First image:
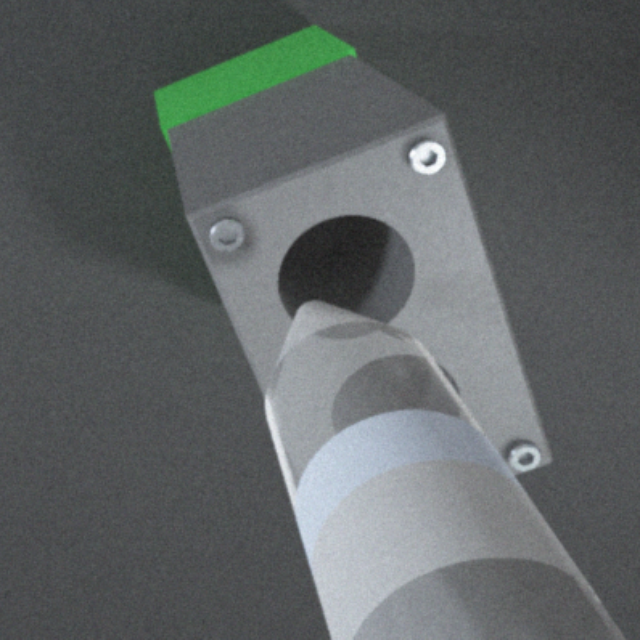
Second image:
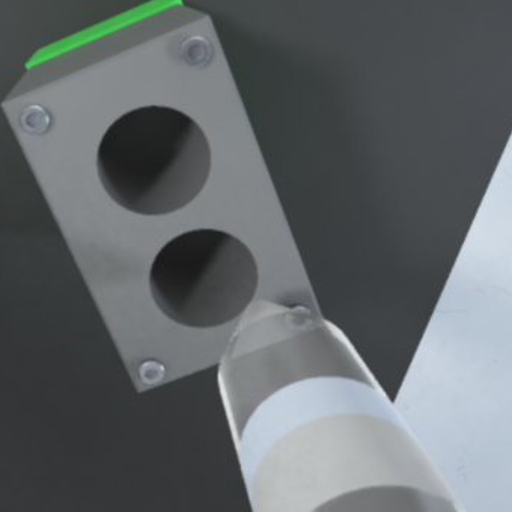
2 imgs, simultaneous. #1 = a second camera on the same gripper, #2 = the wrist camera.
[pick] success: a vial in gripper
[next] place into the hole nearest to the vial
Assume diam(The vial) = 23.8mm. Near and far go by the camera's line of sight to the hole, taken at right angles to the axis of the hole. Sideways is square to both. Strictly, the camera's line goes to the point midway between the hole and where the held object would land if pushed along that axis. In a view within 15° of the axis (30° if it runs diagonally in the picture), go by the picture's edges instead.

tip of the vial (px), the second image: (259, 313)
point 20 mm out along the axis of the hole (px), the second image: (219, 326)
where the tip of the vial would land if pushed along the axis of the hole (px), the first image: (295, 277)
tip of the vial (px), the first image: (314, 317)
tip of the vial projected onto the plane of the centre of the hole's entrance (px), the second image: (244, 280)
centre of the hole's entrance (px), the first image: (346, 278)
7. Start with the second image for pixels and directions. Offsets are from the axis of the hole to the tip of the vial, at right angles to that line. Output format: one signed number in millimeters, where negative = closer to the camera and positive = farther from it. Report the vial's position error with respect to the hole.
3.8
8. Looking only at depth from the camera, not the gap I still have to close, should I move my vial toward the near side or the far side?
Toward the near side.
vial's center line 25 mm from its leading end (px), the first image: (360, 414)
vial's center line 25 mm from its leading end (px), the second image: (293, 387)
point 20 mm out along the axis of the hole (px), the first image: (381, 336)
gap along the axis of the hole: 14.4 mm
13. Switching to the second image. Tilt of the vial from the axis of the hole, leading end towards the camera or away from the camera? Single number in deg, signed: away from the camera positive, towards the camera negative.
2
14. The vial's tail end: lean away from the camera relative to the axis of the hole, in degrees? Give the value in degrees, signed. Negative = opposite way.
-2
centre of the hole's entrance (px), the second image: (203, 279)
